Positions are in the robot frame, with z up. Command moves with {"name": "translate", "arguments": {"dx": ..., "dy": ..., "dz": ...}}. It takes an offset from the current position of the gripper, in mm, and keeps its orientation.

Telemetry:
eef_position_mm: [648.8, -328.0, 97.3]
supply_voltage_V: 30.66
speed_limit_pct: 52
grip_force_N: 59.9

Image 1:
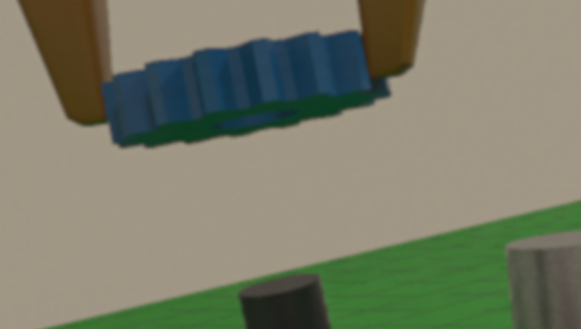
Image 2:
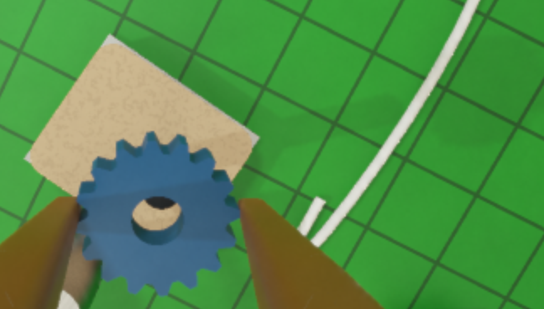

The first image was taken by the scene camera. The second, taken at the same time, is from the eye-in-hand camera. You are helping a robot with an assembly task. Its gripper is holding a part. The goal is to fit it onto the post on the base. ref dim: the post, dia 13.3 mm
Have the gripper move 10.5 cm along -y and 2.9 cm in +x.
{"name": "translate", "arguments": {"dx": 29.0, "dy": -105.0, "dz": 0.0}}
